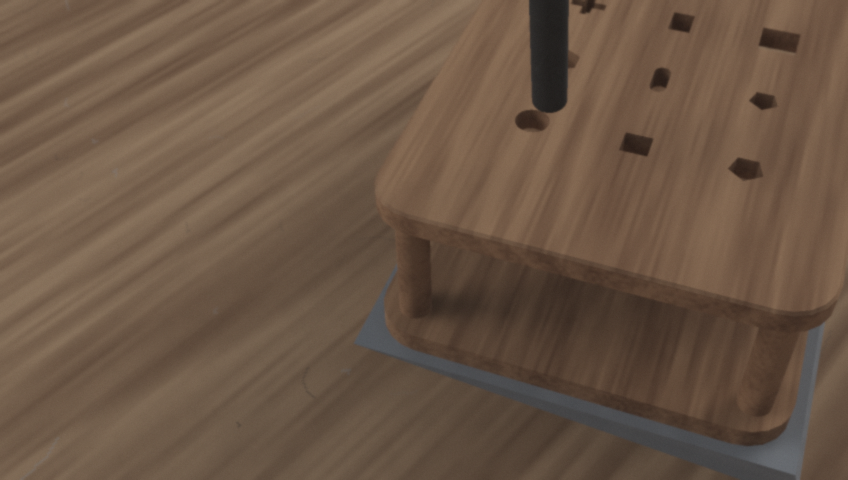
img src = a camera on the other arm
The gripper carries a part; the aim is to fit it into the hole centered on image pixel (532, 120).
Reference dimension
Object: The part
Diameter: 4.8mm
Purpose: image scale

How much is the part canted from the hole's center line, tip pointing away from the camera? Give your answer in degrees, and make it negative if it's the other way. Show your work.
Tip at (549, 102)
10 mm back along its center line: (549, 52)
If it were straight, that would be at (554, 42)
The difference has a component of 9.4 px towards the camera
At about 4.62 px/mm, that's 9.4 / 4.62 = 2.0 mm
Its rear end leans asin(2.0 / 10) = 12° that way, so its tip points away from the camera
So: +12
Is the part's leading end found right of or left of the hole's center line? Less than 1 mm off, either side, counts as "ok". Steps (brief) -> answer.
Tip at (549, 102), hole at (532, 120)
Gap along the axis ≈ 7.6 mm
Pushed straight in, it lands at (546, 144)
Its miss has a component of 15.8 px right
Scale that way ≈ 6.99 px/mm
Offset = 15.8 / 6.99 = 2.3 mm
So: Right
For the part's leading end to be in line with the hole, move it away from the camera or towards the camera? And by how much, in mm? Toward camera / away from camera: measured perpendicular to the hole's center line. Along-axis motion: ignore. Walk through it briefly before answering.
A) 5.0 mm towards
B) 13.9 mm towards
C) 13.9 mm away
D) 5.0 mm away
Tip at (549, 102), hole at (532, 120)
Gap along the axis ≈ 7.6 mm
Pushed straight in, it lands at (546, 144)
Its miss has a component of 22.7 px towards the camera
Scale that way ≈ 4.55 px/mm
Offset = 22.7 / 4.55 = 5.0 mm
So: D
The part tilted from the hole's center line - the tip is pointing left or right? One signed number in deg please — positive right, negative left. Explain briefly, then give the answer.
Tip at (549, 102)
10 mm back along its center line: (549, 52)
If it were straight, that would be at (554, 42)
The difference has a component of 4.5 px left
At about 7.78 px/mm, that's 4.5 / 7.78 = 0.6 mm
Its rear end leans asin(0.6 / 10) = 3° that way, so its tip points right
So: +3
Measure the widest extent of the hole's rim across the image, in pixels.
35 px
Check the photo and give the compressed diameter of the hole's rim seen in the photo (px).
22 px
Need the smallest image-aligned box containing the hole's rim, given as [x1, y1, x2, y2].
[514, 109, 549, 132]
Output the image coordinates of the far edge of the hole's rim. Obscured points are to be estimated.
(533, 109)
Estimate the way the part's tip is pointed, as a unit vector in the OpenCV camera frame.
[0.11, 0.54, 0.84]
